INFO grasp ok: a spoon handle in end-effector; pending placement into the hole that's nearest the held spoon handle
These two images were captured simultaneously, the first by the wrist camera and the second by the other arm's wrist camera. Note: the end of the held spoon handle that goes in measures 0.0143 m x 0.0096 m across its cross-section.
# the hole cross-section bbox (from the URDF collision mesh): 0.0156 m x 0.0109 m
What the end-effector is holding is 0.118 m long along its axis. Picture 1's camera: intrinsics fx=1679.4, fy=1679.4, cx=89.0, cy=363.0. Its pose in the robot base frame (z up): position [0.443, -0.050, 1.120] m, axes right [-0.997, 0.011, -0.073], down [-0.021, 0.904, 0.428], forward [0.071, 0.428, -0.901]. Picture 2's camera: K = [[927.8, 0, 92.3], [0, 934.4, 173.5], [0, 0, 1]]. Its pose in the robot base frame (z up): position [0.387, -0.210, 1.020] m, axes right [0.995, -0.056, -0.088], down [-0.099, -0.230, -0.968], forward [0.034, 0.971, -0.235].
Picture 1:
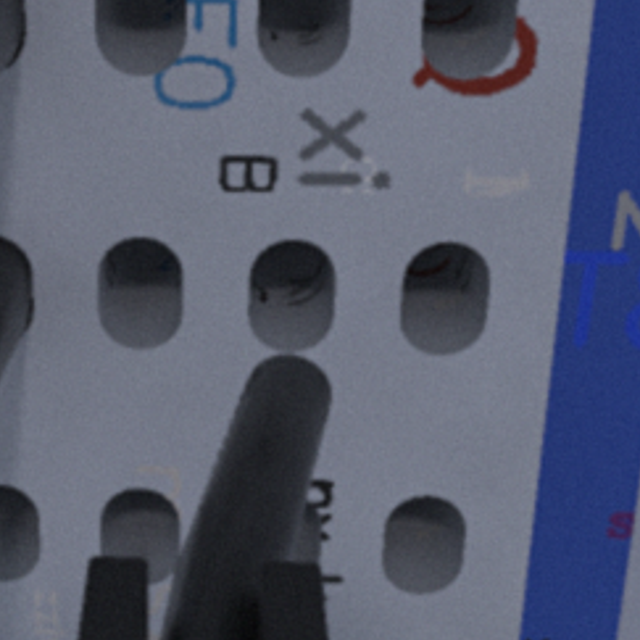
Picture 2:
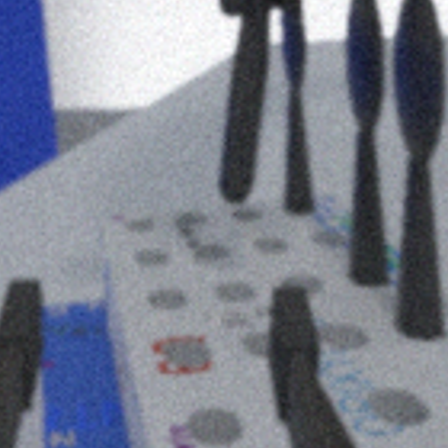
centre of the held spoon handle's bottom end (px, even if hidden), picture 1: [285, 397]
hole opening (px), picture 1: [291, 296]
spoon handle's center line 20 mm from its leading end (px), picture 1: [260, 475]
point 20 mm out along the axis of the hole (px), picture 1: [297, 364]
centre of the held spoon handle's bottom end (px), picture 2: [234, 199]
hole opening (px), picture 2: [234, 291]
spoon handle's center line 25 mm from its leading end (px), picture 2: [245, 110]
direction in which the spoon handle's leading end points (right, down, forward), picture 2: [-0.07, 0.96, 0.27]
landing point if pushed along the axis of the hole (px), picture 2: [239, 289]
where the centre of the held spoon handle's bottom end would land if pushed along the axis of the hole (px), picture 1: [278, 305]
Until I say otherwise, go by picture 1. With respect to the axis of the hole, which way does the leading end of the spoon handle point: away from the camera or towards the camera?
away
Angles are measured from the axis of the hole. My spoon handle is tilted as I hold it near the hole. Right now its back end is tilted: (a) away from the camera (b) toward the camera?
b
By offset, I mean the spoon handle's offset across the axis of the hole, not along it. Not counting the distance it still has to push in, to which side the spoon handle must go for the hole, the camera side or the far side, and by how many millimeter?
To the camera side, 1 mm.
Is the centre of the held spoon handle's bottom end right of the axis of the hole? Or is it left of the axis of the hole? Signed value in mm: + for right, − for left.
-2
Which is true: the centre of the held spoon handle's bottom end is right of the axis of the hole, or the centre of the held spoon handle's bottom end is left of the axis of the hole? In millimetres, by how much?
2 mm left
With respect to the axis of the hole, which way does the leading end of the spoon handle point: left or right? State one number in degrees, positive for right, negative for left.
8.6
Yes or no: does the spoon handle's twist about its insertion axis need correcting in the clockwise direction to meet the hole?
No
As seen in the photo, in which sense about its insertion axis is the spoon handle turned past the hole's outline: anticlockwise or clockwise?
clockwise
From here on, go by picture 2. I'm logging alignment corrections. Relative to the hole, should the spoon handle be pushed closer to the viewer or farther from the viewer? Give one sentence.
It should be pushed closer to the viewer.
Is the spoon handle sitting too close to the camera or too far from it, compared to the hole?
Too far
